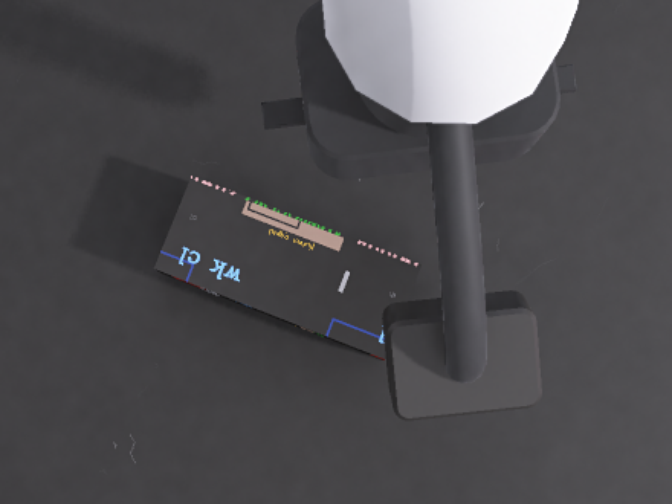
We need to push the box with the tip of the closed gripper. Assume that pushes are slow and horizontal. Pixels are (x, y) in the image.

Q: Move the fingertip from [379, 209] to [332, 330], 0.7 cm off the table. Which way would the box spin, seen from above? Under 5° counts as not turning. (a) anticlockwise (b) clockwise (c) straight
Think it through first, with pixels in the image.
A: In the image, it goes mostly down.
The center of mass is at [288, 269].
The push's line passes right of the center of mass.
Pushing down, right of the center of mass, turns it clockwise.
Answer: b
